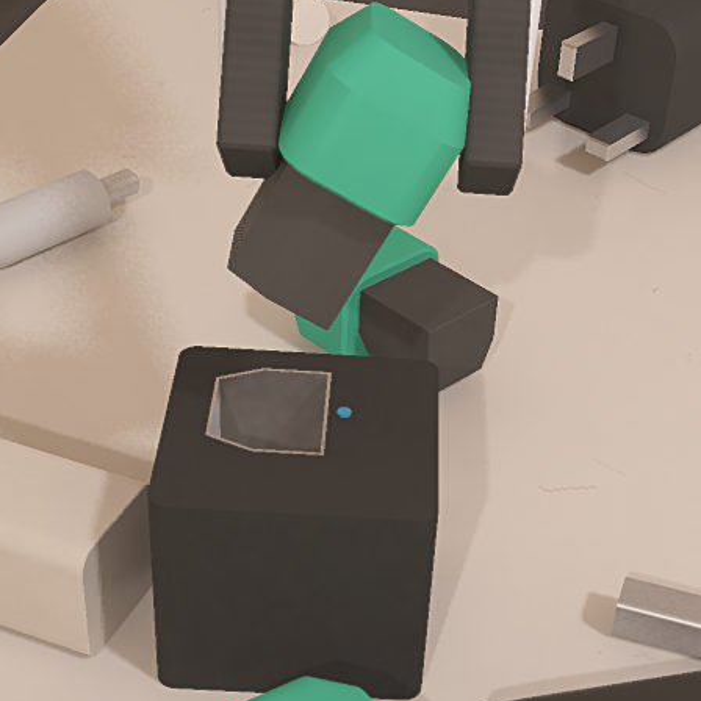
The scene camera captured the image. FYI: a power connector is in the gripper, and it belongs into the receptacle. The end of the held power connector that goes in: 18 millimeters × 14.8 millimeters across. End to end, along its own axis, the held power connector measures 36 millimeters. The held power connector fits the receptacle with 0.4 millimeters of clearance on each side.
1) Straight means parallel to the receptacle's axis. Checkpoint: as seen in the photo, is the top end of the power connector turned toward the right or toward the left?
right

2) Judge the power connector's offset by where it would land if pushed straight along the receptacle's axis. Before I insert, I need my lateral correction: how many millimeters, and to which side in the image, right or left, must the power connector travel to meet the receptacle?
1 mm, left

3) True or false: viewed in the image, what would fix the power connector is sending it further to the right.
False

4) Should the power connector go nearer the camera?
No

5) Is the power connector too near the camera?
Yes

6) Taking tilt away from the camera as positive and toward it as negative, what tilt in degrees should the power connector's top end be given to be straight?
-7°
